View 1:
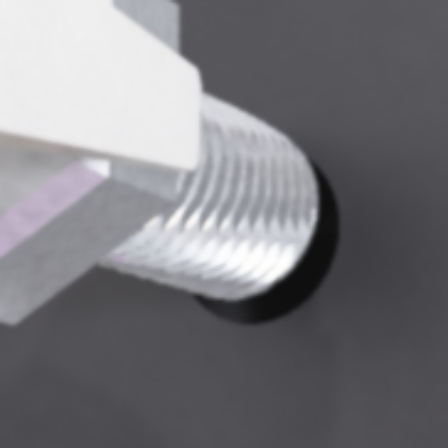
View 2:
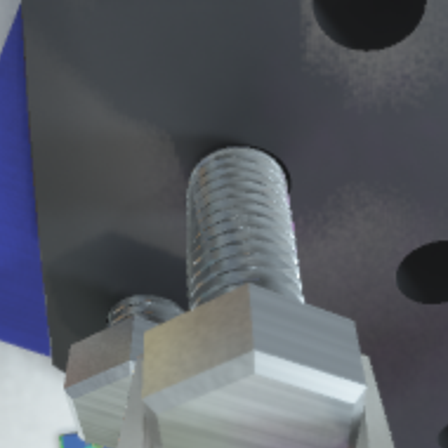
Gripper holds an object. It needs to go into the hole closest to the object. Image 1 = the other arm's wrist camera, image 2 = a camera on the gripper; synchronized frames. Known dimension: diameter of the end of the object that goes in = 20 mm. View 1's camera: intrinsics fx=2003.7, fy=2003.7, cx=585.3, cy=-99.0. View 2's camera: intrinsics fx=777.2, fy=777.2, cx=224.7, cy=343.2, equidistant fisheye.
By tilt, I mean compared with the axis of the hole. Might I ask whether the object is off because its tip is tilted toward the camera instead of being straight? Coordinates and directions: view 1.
No
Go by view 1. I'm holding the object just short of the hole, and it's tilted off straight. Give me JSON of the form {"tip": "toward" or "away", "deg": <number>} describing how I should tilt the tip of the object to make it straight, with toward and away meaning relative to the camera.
{"tip": "toward", "deg": 2}
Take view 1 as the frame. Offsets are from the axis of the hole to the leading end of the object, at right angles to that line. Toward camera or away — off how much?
1.7 mm away from the camera.
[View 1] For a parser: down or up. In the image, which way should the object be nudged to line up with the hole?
down
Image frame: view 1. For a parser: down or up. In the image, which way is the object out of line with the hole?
up
